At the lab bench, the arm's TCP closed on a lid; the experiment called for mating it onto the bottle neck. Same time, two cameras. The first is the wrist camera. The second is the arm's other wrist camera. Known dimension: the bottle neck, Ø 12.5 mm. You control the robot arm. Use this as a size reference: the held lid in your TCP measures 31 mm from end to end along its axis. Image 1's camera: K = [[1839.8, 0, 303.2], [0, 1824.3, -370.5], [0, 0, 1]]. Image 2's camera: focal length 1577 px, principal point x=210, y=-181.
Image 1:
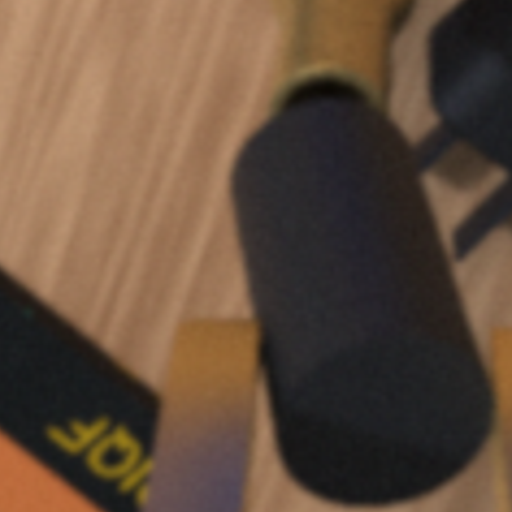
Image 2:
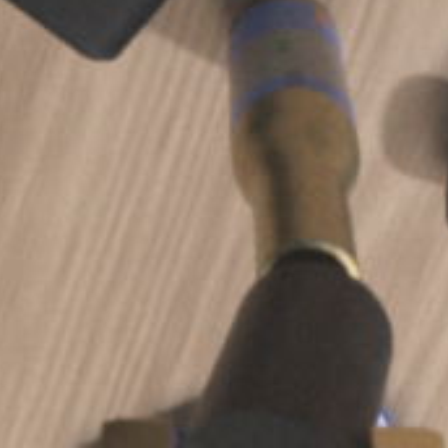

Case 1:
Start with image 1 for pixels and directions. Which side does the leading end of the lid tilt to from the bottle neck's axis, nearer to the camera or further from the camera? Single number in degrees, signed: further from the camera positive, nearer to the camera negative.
-5

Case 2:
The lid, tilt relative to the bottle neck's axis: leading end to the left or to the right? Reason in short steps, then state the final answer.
Leading end at x=322, y=175
30 mm back along its center line: x=382, y=411
If it were straight, that would be at x=300, y=384
The difference has a component of 85.1 px to the right
At about 12.44 px/mm, that's 85.1 / 12.44 = 6.8 mm
Its tail end leans asin(6.8 / 30) = 13° that way, so its leading end points to the left
=> Left

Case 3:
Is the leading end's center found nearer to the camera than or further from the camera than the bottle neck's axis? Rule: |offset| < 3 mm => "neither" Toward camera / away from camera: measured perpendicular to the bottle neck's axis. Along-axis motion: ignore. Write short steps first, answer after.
Image 1: leading end at x=322, y=175, bottle neck at x=328, y=122
Image 2: leading end at x=314, y=335, bottle neck at x=309, y=285
Let g be the gap along the axis, d the offset away from image 1's camera, and s the offset to the right in image 1
s ≈ 0.0 mm
In image 1 it looks 5.0 mm out along the axis: 0.52 g + 0.85 d = 5.0
In image 2 it looks 5.4 mm out along the axis: 0.54 g - 0.82 d - 0.17 s = 5.4
Solving: g = 9.8 mm, d = -0.1 mm
=> neither
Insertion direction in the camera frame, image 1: [0.07, -0.28, 0.96]
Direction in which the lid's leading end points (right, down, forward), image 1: [-0.15, -0.37, 0.92]
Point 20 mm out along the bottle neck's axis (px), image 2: x=320, y=391
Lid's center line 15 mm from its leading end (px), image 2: x=291, y=407
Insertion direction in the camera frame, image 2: [0.00, -0.28, 0.96]
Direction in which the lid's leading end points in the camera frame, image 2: [0.22, -0.18, 0.96]
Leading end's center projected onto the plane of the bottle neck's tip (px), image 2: x=309, y=286
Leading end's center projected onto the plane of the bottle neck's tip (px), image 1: x=328, y=120
